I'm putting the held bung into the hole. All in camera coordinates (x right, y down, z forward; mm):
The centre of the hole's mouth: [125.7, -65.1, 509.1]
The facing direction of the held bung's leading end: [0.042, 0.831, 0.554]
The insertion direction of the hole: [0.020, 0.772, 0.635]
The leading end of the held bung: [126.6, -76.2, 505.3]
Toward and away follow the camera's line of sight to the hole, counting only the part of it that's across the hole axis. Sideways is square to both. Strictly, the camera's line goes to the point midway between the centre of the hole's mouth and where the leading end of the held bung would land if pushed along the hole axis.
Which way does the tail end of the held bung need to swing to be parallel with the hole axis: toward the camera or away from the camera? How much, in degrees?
5° toward
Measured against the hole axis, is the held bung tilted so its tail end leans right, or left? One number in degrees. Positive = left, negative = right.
3
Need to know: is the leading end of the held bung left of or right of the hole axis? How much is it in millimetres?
0 mm
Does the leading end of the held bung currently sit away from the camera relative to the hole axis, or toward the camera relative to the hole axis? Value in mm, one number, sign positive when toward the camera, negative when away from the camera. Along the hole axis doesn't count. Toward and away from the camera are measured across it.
-4
